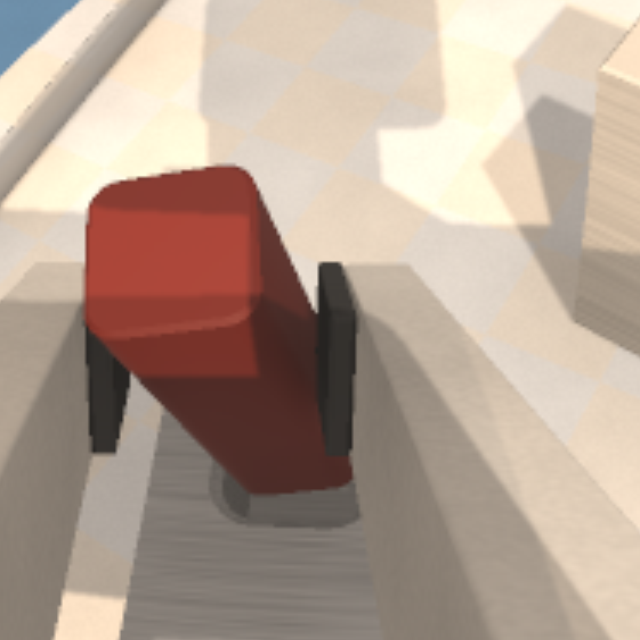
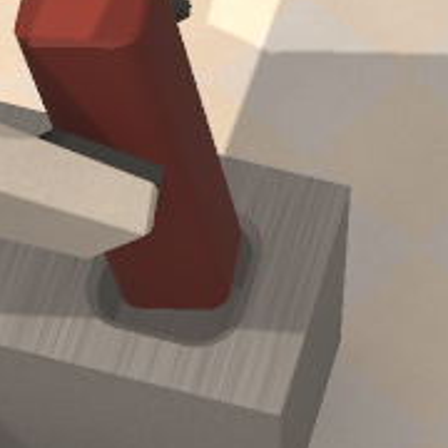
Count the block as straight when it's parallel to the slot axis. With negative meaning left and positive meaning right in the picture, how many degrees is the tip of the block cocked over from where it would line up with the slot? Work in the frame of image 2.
9°
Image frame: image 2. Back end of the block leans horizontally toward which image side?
Left
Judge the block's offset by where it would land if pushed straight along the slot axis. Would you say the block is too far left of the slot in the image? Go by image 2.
No
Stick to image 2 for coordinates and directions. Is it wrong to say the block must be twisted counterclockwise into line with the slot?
Yes
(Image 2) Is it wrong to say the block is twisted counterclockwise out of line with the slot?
No
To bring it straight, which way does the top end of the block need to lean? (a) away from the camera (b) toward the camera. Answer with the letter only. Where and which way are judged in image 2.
b
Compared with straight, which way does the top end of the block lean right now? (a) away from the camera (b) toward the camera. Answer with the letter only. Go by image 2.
a
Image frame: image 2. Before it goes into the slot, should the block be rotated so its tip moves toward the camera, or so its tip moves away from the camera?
It should be rotated so its tip moves away from the camera.
